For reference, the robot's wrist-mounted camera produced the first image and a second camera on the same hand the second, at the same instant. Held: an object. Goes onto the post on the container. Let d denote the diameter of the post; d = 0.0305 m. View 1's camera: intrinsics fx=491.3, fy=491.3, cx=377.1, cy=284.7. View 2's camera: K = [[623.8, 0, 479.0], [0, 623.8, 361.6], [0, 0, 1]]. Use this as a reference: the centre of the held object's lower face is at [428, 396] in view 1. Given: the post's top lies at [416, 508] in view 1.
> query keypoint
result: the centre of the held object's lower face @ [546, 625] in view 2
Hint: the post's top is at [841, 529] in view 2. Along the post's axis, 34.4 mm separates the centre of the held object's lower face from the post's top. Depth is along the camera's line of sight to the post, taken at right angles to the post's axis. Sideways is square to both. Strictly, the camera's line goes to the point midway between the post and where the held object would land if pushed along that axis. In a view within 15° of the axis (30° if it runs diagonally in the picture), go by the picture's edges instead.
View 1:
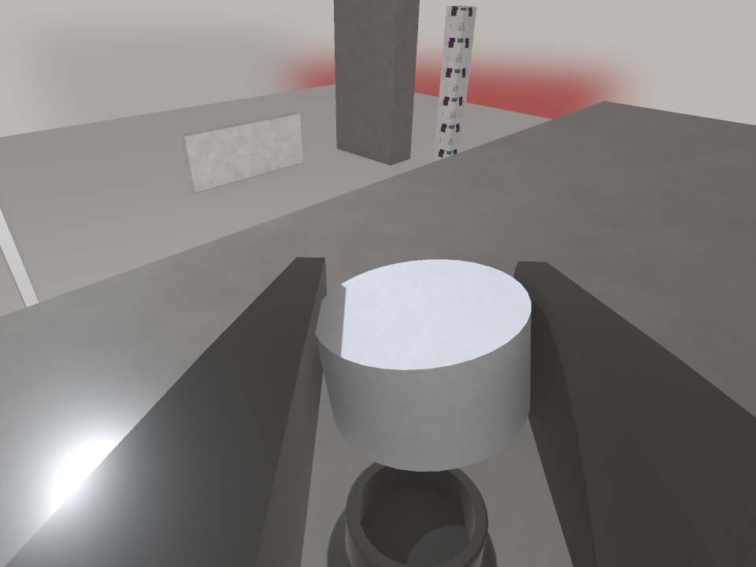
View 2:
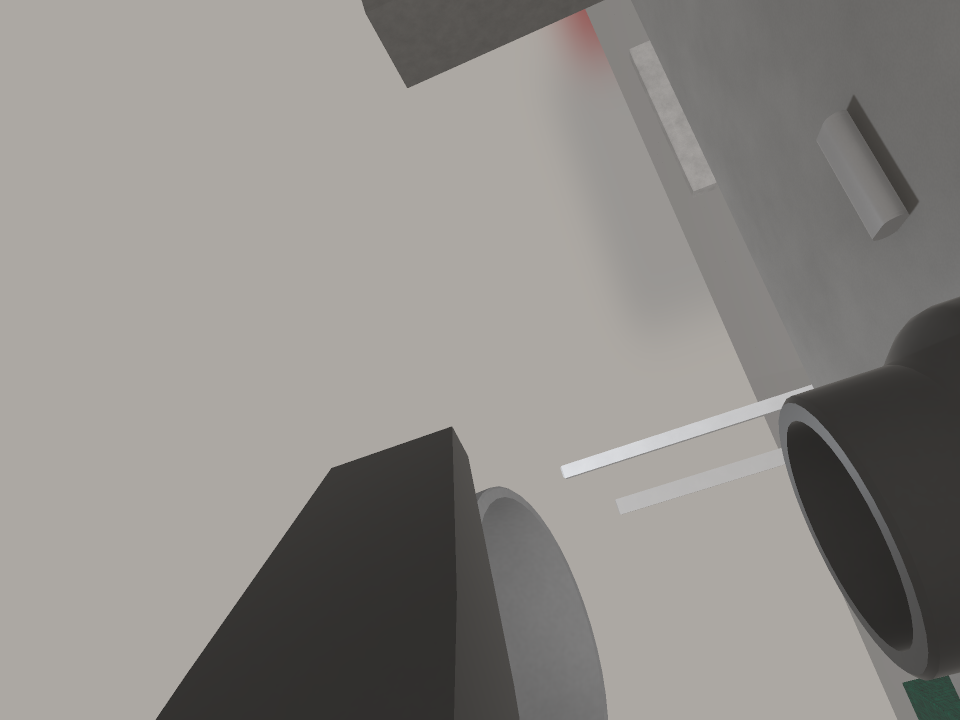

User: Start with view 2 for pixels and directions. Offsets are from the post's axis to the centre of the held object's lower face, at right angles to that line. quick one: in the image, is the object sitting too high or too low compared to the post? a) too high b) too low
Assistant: b
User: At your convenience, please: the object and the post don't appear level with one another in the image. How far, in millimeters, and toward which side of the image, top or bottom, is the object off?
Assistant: Toward the bottom, 1.2 mm
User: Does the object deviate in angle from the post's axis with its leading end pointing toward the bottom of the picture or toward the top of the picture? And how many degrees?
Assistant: up, 1 degree
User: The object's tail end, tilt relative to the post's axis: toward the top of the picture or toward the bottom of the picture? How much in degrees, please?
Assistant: down, 1 degree
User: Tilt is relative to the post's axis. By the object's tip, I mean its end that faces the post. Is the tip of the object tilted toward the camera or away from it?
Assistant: toward
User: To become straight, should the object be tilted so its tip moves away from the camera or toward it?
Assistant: It should be tilted so its tip moves away from the camera.
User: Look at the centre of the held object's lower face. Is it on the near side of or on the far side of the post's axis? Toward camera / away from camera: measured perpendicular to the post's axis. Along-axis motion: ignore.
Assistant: near side
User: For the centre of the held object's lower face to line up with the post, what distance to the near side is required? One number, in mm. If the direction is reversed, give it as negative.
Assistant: -0.7
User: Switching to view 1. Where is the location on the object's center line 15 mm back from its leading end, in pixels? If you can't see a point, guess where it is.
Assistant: [421, 323]
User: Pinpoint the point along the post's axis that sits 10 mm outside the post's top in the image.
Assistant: [419, 478]
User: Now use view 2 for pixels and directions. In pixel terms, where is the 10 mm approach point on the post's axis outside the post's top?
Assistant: [749, 555]
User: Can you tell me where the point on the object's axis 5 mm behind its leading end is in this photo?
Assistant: [508, 636]
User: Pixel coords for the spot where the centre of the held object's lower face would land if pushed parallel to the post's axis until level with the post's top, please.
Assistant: [847, 540]
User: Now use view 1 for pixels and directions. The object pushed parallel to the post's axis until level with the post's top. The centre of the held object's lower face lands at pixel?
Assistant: [416, 514]
